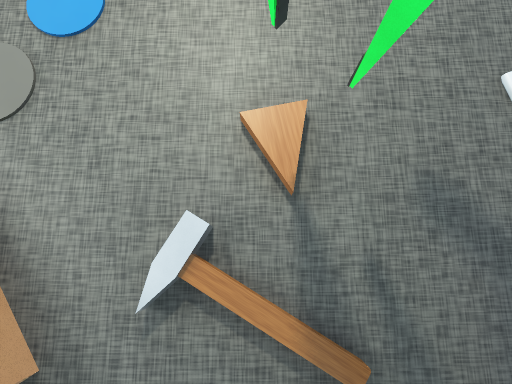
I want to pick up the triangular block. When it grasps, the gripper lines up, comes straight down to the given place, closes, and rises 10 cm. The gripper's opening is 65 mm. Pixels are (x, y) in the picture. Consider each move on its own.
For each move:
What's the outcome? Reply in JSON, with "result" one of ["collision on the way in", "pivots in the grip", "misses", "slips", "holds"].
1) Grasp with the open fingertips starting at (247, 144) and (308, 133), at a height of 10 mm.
{"result": "holds"}
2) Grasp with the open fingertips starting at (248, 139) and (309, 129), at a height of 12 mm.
{"result": "holds"}
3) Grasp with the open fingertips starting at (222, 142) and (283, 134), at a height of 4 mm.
{"result": "collision on the way in"}
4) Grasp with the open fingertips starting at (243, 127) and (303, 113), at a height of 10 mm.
{"result": "collision on the way in"}
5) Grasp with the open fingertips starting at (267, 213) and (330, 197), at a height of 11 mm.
{"result": "misses"}
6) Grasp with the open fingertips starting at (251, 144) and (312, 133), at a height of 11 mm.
{"result": "holds"}
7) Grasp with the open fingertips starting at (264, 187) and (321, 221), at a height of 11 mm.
{"result": "misses"}
